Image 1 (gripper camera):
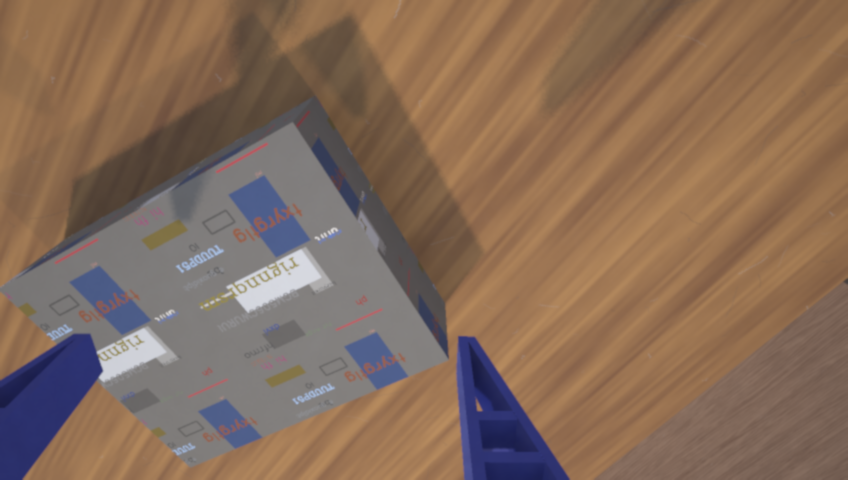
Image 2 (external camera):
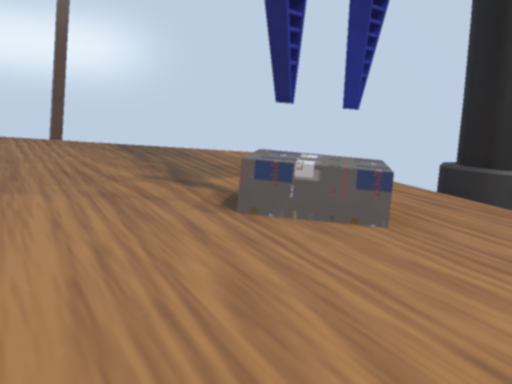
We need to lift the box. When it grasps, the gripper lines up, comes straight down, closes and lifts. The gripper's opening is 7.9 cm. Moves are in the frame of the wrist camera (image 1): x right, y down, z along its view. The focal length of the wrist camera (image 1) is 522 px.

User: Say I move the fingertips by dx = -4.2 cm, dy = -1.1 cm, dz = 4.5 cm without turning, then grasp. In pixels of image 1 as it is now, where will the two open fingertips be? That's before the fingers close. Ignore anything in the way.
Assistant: (52, 285) and (311, 287)

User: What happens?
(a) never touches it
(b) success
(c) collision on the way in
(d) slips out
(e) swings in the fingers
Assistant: c
